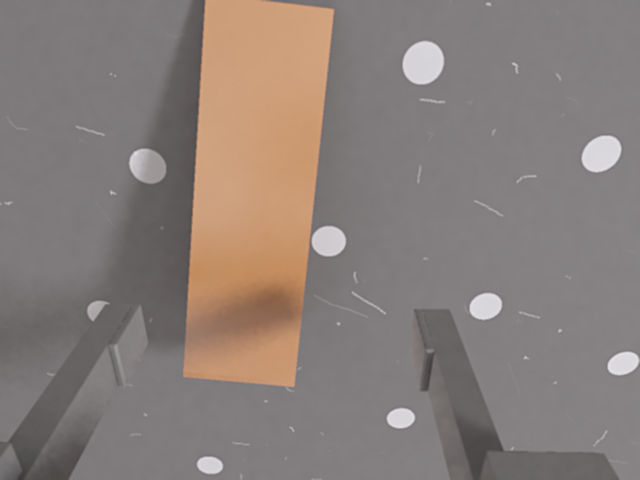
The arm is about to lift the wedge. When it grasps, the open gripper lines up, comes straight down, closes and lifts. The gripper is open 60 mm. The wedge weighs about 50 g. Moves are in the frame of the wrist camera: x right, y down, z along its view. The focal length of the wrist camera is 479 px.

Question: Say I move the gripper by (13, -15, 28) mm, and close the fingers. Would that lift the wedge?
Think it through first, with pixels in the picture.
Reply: Open fingertips: (226, 254) and (437, 257)
Their height above the table: 17 mm
Way in: a finger hits the wedge at (196, 283).
Answer: No.
